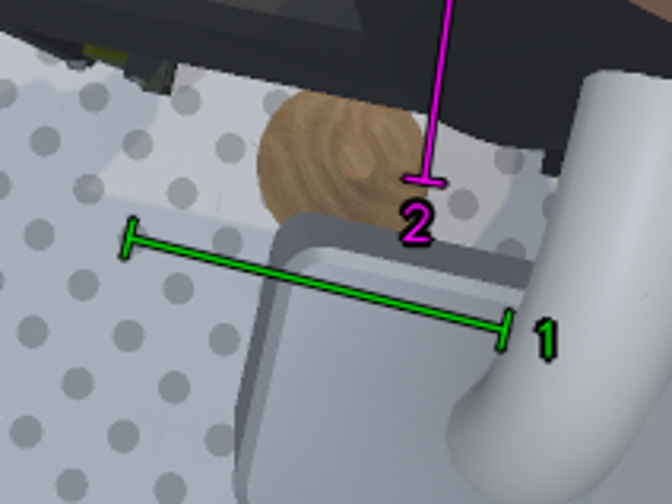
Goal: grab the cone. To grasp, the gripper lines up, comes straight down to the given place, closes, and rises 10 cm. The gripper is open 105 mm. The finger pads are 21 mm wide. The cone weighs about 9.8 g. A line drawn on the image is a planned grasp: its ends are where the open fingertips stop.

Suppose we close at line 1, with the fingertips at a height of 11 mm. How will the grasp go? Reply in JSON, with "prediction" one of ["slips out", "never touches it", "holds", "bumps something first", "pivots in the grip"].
{"prediction": "never touches it"}
